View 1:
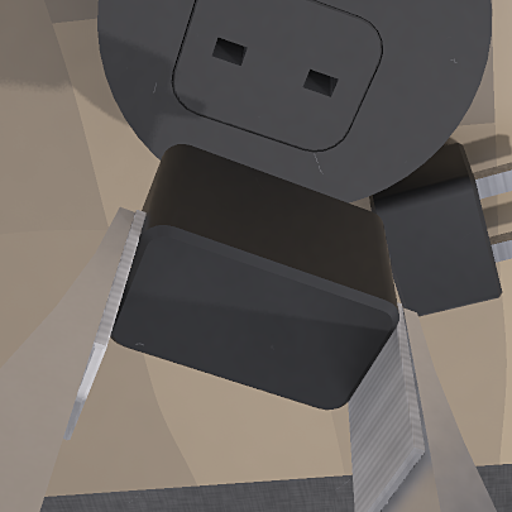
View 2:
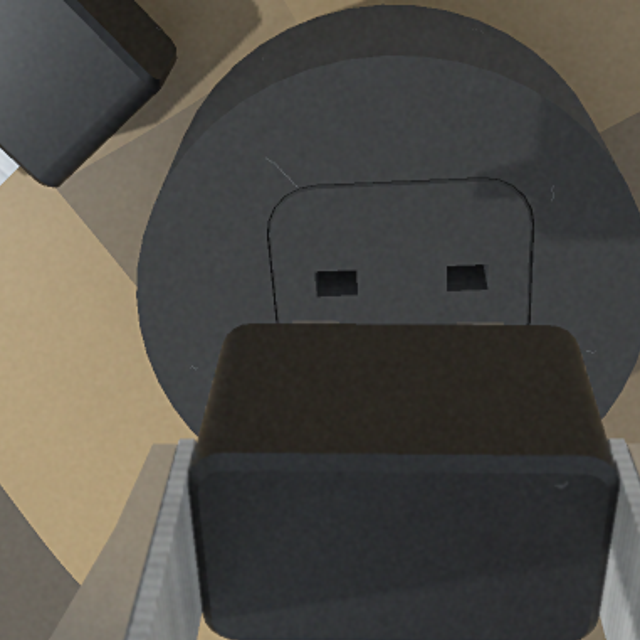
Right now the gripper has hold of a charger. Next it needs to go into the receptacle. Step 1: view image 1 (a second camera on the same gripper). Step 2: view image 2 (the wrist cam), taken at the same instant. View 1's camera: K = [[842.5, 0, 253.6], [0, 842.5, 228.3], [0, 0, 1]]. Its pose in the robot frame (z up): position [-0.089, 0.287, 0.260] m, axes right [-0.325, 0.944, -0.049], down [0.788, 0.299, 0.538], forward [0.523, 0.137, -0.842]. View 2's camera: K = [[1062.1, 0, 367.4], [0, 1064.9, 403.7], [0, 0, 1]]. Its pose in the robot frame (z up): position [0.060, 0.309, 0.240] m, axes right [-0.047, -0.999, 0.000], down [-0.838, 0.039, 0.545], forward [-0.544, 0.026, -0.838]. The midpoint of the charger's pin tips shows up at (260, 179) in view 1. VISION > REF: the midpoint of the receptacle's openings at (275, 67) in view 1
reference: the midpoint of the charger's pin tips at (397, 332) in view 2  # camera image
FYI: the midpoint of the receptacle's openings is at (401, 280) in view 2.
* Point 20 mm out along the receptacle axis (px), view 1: (272, 104)
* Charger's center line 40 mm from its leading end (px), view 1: (252, 303)
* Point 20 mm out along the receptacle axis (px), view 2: (405, 339)
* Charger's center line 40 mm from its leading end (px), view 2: (400, 521)
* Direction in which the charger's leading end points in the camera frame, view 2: [0.01, -0.54, 0.84]
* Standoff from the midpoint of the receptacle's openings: 35 mm
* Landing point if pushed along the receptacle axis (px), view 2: (392, 227)
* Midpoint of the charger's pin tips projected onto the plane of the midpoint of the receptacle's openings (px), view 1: (266, 106)

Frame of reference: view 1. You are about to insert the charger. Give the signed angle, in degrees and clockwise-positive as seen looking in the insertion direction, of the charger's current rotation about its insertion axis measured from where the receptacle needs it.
+3°

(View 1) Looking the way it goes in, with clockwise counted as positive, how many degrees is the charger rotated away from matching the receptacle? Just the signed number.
+3

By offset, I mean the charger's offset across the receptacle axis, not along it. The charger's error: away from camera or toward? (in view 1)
Away from the camera.

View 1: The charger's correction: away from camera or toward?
Toward the camera.

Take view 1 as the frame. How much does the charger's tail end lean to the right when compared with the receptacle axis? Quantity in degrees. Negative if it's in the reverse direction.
1

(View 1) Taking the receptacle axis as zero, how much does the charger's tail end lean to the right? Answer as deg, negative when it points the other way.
1

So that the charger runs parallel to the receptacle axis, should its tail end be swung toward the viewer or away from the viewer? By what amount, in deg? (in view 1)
0 deg

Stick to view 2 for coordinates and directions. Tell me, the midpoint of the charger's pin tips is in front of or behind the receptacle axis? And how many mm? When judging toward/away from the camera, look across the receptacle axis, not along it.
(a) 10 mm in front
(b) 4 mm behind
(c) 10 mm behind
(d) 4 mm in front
a

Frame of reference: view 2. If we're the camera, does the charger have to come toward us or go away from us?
away from us
